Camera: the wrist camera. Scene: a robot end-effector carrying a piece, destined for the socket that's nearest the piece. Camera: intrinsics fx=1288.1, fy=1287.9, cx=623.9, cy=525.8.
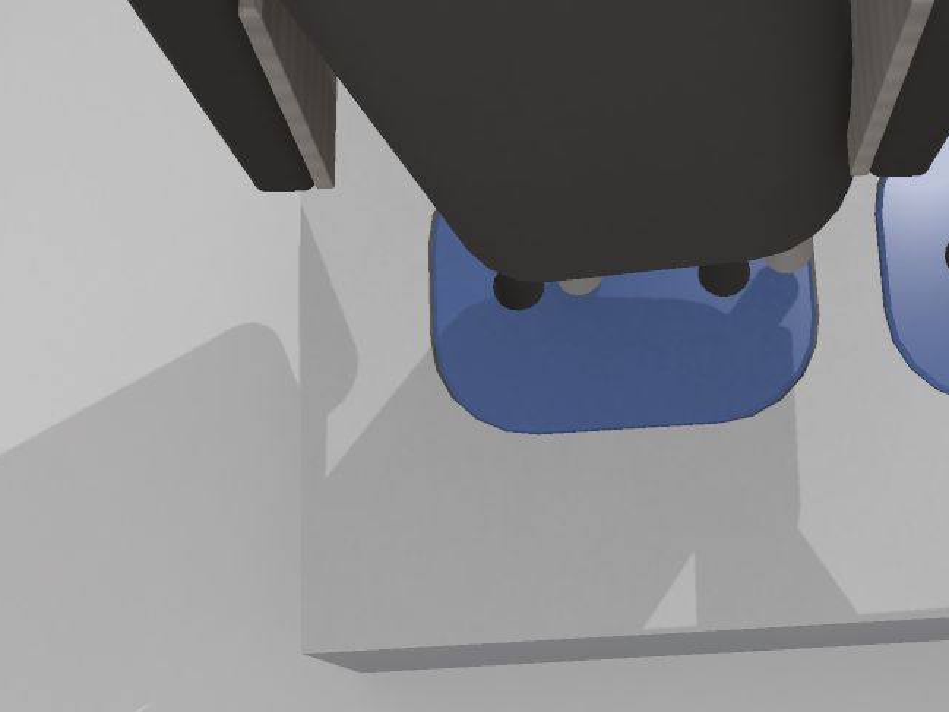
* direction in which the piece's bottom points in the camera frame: [0.19, 0.21, 0.96]
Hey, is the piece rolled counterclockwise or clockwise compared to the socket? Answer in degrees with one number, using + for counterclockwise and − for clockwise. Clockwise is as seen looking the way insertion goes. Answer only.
-1
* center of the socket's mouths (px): (621, 279)
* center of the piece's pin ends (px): (683, 264)
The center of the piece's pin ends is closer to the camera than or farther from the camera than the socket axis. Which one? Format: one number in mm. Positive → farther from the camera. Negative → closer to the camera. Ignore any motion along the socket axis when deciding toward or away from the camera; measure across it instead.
0.2
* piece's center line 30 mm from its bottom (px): (617, 88)
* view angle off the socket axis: 22°
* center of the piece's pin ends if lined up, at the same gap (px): (620, 271)
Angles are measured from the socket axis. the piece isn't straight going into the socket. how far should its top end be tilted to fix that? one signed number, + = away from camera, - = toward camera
-2°
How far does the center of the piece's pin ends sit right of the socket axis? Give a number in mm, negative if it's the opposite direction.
5.7
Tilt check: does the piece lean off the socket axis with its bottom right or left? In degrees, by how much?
right, 8°
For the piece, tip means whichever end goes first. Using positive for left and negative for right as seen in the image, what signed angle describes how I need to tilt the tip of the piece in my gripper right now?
8°
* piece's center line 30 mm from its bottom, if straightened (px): (681, 91)
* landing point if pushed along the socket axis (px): (683, 271)
